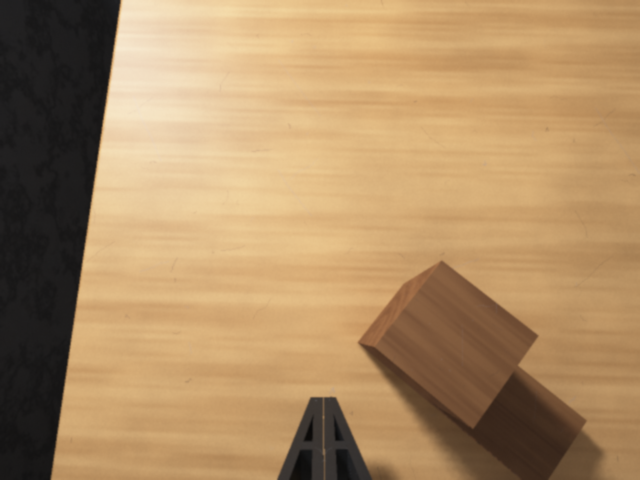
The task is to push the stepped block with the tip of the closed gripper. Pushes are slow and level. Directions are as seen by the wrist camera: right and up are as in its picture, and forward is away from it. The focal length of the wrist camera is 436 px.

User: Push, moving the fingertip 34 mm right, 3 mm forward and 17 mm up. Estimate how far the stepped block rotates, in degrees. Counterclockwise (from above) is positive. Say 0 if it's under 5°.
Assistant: -10

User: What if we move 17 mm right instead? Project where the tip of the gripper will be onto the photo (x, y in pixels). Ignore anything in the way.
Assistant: (368, 409)

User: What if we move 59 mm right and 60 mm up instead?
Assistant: (484, 247)

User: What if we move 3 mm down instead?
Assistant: (323, 416)
